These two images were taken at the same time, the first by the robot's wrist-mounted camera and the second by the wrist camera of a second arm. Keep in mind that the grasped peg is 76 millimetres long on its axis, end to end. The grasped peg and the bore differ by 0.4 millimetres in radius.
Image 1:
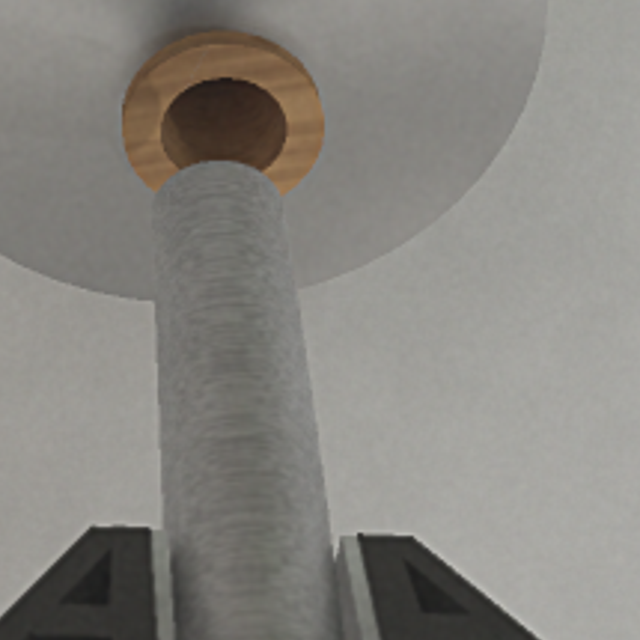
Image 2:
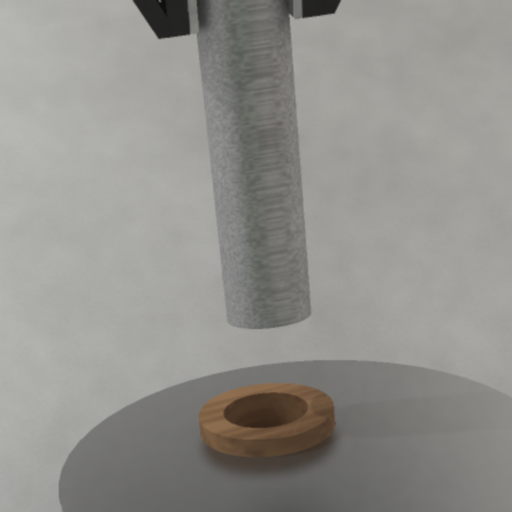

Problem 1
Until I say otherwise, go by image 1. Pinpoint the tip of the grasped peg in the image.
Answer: x=217, y=213
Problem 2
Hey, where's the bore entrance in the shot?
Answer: x=224, y=132
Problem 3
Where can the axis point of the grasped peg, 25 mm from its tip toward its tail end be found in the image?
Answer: x=232, y=369
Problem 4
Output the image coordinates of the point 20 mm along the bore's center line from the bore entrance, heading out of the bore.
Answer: x=237, y=224
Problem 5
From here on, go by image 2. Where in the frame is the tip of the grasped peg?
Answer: x=268, y=316
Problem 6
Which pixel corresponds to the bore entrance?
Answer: x=265, y=409
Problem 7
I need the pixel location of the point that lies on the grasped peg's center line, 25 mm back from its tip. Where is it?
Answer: x=256, y=174
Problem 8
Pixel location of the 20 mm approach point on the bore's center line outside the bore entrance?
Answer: x=256, y=307
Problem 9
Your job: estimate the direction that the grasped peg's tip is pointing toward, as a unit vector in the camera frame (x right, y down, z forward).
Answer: [0.13, 0.93, 0.35]
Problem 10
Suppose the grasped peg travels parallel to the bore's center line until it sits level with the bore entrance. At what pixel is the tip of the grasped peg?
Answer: x=276, y=408
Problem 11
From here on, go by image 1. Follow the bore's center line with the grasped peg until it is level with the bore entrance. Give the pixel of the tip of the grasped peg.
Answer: x=207, y=131
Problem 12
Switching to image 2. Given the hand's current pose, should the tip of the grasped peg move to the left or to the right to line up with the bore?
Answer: Left
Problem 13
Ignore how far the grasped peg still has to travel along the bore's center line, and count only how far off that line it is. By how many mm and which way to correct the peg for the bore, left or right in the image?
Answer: 2.1 mm left
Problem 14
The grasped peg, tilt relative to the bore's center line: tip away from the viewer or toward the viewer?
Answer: Toward
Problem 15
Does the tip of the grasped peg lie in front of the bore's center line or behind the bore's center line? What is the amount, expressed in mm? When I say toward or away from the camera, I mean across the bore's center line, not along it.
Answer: 0.3 mm behind
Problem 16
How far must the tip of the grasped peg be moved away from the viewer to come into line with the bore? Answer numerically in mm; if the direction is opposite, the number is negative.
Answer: -0.3
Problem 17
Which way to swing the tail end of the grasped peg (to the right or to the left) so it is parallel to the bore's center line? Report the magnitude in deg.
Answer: 0°
